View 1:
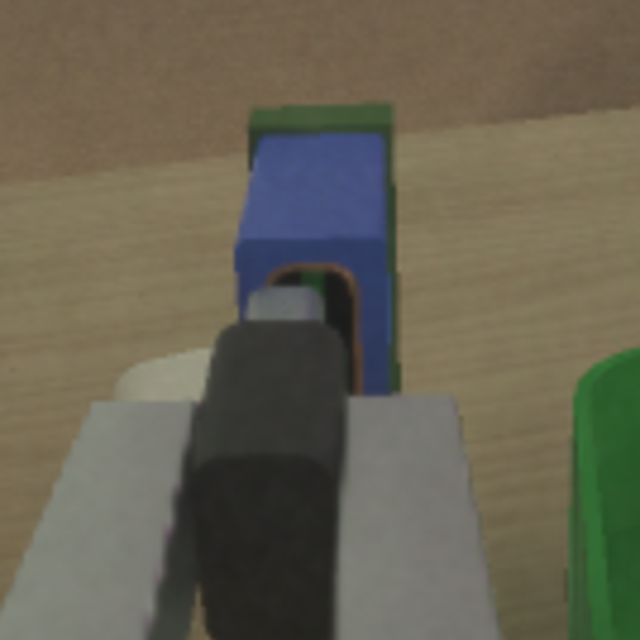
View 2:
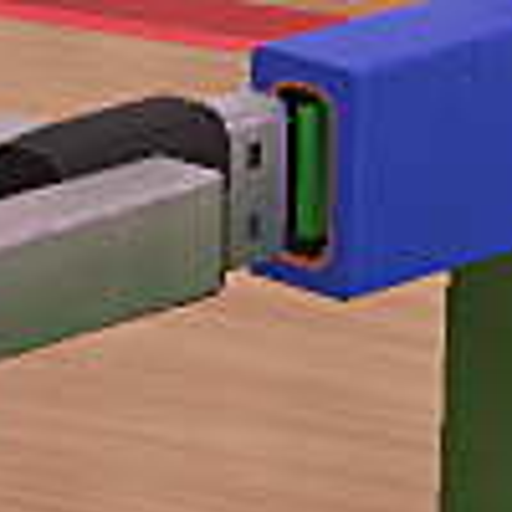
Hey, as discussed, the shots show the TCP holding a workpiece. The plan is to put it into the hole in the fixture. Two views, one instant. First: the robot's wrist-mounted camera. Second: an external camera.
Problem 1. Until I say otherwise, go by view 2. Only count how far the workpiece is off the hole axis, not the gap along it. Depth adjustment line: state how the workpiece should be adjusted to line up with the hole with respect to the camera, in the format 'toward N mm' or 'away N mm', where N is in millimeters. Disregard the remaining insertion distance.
toward 2.1 mm
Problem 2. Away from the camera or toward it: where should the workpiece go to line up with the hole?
Toward it
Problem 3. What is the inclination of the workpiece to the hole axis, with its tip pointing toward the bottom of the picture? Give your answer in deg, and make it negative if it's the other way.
0
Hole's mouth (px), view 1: (314, 351)
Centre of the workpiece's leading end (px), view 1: (289, 365)
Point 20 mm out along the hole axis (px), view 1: (306, 449)
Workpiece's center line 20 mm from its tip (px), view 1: (277, 467)
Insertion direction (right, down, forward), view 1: [0.01, -0.38, 0.93]
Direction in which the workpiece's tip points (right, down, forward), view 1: [0.01, -0.38, 0.93]
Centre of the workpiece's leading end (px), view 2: (262, 173)
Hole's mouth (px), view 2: (301, 173)
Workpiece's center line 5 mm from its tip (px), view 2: (228, 183)
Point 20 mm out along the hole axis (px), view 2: (164, 212)
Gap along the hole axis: 3.3 mm
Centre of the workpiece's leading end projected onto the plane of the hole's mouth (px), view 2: (284, 167)
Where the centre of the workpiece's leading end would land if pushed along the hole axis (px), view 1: (291, 350)
